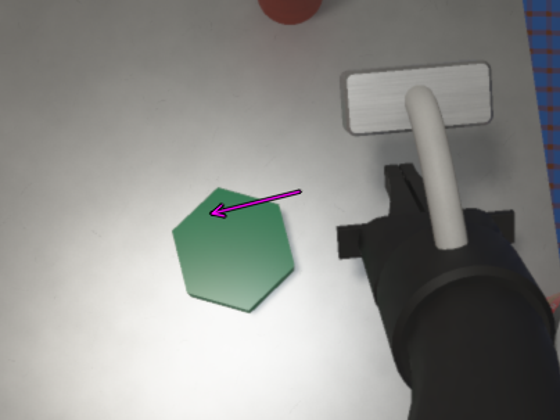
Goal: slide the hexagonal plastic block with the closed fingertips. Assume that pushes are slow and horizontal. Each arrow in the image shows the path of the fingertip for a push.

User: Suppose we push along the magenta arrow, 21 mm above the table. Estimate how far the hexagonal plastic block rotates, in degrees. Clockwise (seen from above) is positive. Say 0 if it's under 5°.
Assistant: -39

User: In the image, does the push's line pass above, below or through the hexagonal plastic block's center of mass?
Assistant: Above it

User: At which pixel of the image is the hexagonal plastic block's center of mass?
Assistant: (234, 251)

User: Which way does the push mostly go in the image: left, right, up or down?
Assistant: left
